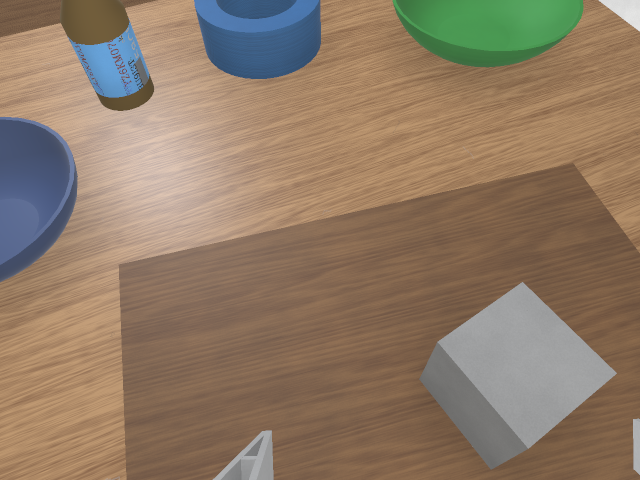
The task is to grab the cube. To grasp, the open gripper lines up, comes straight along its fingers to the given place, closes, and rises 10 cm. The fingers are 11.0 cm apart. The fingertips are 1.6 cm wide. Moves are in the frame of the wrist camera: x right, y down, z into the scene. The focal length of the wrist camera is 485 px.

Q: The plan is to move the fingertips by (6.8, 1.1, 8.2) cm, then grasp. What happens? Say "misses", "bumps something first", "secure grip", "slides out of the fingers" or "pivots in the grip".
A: slides out of the fingers
